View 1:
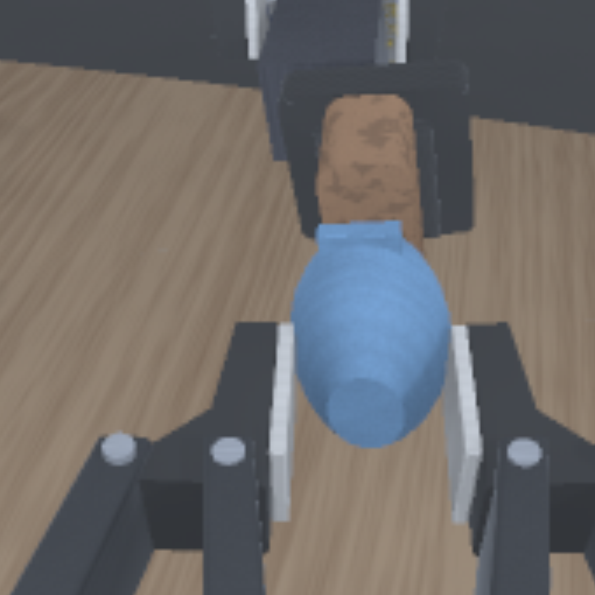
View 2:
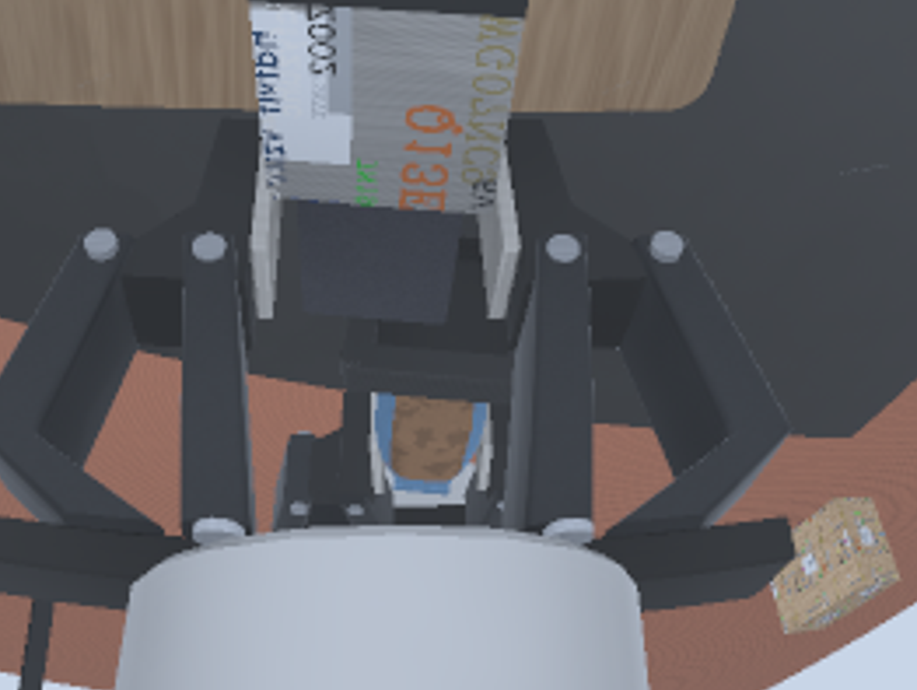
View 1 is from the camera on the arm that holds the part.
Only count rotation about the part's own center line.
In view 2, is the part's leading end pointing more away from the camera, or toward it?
toward

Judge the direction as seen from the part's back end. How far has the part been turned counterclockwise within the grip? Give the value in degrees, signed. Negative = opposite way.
7
